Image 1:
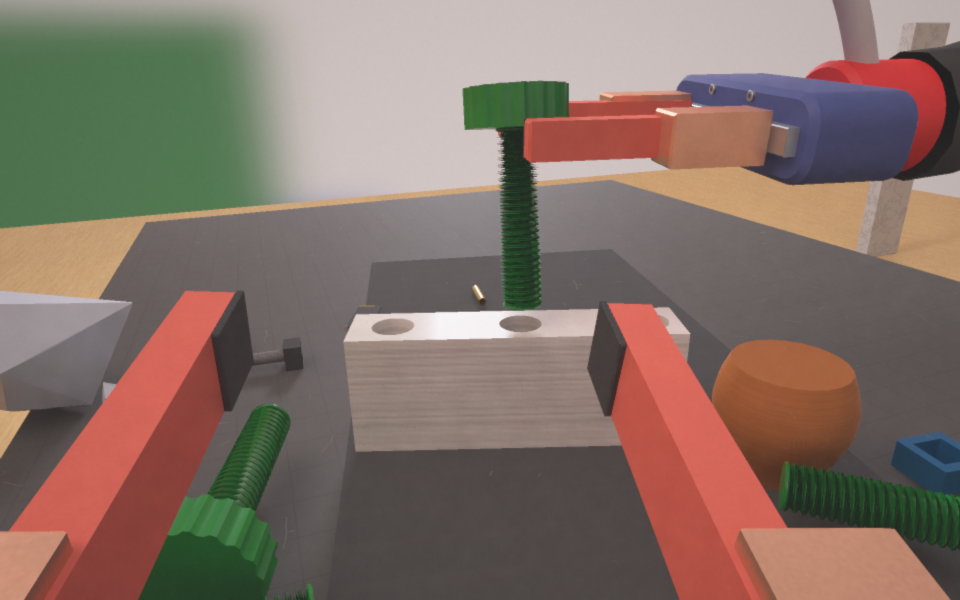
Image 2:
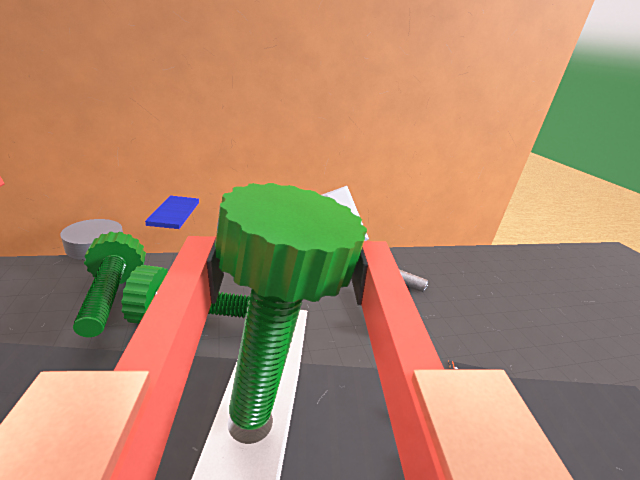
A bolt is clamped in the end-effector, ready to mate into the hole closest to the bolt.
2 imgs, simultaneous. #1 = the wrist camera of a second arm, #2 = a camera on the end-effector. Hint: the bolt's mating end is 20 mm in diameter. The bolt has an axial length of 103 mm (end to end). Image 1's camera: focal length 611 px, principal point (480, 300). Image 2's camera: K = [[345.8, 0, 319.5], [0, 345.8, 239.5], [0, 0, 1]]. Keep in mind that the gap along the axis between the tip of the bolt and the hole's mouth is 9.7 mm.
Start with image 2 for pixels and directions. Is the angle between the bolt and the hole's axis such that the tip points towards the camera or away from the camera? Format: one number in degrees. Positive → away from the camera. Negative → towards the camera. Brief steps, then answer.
Tip at (250, 410)
50 mm back along its center line: (268, 330)
If it were straight, that would be at (253, 330)
The difference has a component of 0.1 px away from the camera
At about 1.83 px/mm, that's 0.1 / 1.83 = 0.1 mm
Its upper end leans asin(0.1 / 50) = 0° that way
=> 0
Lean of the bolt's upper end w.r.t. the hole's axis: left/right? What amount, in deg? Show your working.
Tip at (250, 410)
50 mm back along its center line: (268, 330)
If it were straight, that would be at (253, 330)
The difference has a component of 15.0 px right
At about 2.58 px/mm, that's 15.0 / 2.58 = 5.8 mm
Its upper end leans asin(5.8 / 50) = 7° that way, so its tip points left
=> 7 deg right
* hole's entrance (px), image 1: (520, 323)
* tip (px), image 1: (522, 305)
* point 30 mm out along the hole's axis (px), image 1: (520, 266)
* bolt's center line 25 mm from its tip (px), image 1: (520, 255)
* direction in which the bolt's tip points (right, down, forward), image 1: [0.05, 0.97, 0.25]
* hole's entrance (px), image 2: (250, 421)
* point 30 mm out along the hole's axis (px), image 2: (252, 379)
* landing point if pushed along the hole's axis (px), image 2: (249, 423)
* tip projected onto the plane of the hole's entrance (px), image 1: (522, 323)
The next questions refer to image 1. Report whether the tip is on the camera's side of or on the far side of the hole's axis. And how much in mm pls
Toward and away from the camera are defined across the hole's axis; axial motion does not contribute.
0.1 mm to the camera's side
